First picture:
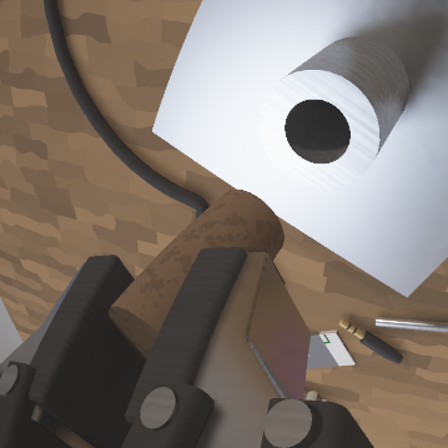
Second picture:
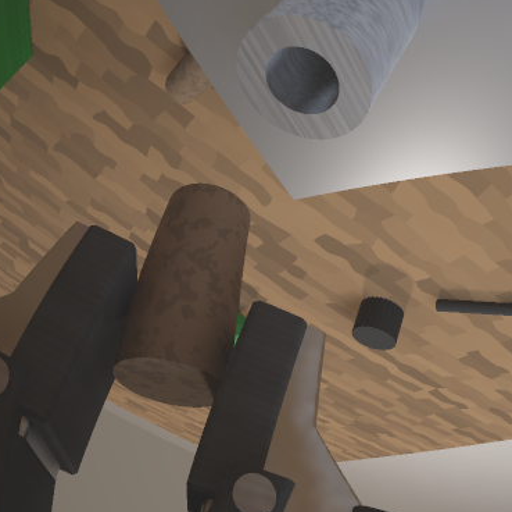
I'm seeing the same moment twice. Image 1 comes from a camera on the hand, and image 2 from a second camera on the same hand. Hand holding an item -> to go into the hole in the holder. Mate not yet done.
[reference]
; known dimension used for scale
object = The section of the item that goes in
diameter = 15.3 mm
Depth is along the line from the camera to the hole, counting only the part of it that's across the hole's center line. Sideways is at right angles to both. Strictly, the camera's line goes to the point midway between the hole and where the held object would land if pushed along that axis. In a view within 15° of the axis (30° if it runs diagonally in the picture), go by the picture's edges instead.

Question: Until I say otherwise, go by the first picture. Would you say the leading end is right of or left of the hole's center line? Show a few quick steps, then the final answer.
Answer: Leading end at (251, 222), hole at (316, 132)
Gap along the axis ≈ 34.7 mm
Pushed straight in, it lands at (321, 134)
Its miss has a component of 4.2 px right
Scale that way ≈ 4.35 px/mm
Offset = 4.2 / 4.35 = 1.0 mm
Final answer: Right

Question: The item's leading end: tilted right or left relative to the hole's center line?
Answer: Right

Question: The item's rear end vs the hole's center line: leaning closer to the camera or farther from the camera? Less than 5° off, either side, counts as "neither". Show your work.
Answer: Leading end at (251, 222)
20 mm back along its center line: (178, 309)
If it were straight, that would be at (196, 306)
The difference has a component of 16.2 px farther from the camera
At about 3.86 px/mm, that's 16.2 / 3.86 = 4.2 mm
Its rear end leans asin(4.2 / 20) = 12° that way, so its leading end points closer to the camera
Final answer: Farther
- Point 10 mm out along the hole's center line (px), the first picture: (299, 152)
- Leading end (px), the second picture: (209, 213)
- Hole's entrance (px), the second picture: (301, 81)
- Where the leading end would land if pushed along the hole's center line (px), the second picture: (298, 77)

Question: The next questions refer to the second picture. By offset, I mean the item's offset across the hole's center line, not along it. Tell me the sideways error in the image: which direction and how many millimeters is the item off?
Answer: Left, 1.0 mm
